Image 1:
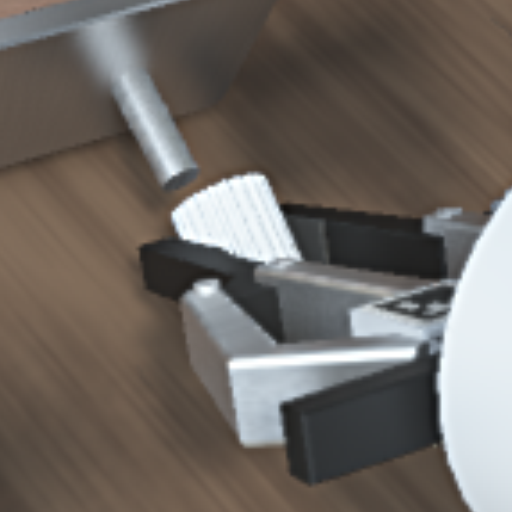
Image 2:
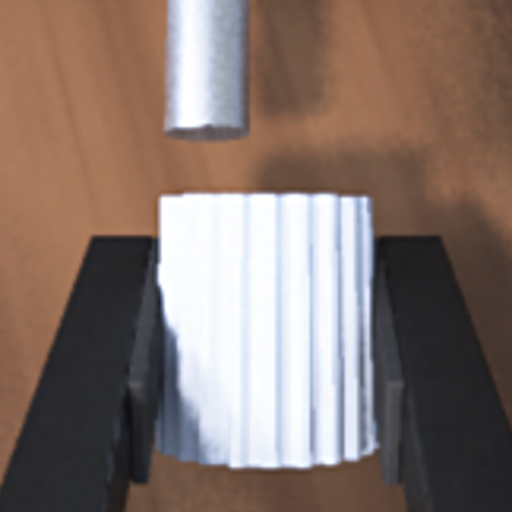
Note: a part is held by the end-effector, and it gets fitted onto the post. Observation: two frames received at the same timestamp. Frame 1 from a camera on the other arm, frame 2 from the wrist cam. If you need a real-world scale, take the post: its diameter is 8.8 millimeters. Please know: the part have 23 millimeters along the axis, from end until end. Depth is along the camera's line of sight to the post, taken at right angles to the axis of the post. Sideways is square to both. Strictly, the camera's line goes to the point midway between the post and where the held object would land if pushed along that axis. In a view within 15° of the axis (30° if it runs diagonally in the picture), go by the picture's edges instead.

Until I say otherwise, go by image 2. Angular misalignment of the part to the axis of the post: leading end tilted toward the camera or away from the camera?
toward

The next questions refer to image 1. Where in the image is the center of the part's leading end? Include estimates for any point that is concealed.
(217, 197)

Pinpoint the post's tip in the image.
(180, 180)

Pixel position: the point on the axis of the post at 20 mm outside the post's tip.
(220, 256)

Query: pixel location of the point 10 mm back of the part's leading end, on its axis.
(235, 238)

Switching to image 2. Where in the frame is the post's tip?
(207, 133)

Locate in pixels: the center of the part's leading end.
(266, 198)

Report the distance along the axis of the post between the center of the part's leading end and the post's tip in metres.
0.0065 m

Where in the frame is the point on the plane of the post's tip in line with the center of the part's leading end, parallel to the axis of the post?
(265, 133)

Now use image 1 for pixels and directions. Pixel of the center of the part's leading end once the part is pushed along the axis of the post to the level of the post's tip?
(204, 173)

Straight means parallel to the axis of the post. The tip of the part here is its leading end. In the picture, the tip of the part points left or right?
right

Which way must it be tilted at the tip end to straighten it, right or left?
left

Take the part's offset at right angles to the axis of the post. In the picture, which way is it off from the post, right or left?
right

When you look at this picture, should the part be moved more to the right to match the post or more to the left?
left
